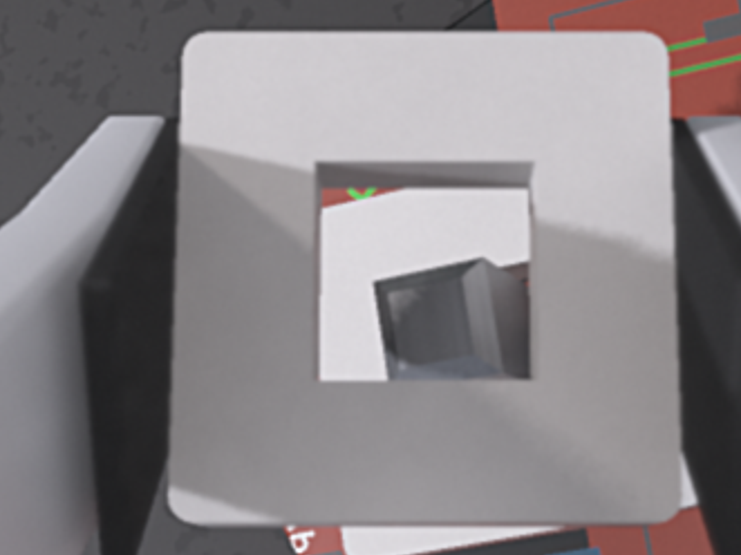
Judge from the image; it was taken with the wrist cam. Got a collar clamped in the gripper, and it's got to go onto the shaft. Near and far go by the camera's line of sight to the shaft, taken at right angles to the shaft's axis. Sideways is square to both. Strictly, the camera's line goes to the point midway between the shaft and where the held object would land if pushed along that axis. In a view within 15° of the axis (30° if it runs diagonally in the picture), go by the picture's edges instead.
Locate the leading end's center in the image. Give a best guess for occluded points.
[425, 290]

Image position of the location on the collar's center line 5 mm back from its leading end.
[425, 279]

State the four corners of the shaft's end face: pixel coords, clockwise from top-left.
[387, 293], [462, 277], [475, 354], [399, 369]

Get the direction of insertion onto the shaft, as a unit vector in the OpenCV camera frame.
[0.29, 0.17, 0.94]

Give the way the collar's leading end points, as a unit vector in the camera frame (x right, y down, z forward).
[0.00, 0.21, 0.98]

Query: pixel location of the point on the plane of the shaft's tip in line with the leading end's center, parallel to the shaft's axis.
[471, 314]

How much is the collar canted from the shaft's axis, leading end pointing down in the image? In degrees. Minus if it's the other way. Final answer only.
8.9

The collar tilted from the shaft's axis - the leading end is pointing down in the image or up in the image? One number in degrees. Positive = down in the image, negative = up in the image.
8.9

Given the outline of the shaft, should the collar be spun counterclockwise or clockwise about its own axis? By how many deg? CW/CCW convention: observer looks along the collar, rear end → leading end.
counterclockwise, 9.1 degrees

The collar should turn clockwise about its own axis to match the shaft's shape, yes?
no

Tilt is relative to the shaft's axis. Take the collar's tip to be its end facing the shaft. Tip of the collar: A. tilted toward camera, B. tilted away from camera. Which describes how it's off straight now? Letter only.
B

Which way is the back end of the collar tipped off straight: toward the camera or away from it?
The back end is tipped toward the camera.

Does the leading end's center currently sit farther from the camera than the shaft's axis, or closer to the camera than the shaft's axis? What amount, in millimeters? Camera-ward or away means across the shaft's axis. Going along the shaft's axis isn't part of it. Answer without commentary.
closer, 3 mm

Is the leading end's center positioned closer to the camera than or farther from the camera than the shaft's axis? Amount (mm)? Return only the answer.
closer, 3 mm
